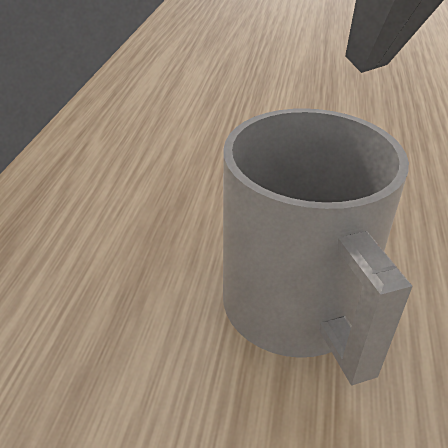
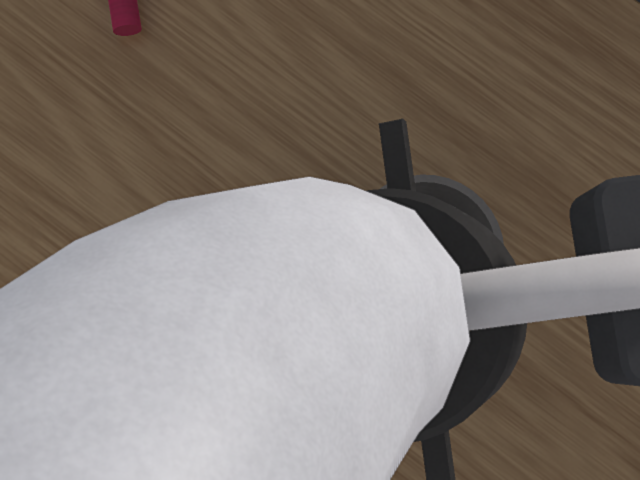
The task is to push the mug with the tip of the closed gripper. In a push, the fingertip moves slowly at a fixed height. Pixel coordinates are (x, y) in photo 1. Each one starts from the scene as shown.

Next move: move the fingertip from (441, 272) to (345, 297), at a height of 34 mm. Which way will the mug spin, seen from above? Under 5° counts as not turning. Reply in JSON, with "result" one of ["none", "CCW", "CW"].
{"result": "CW"}

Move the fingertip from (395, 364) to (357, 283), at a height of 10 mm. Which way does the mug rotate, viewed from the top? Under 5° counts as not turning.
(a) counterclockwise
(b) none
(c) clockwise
a

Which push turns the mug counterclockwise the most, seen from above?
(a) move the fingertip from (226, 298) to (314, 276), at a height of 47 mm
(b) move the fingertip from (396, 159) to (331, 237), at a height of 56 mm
(a)
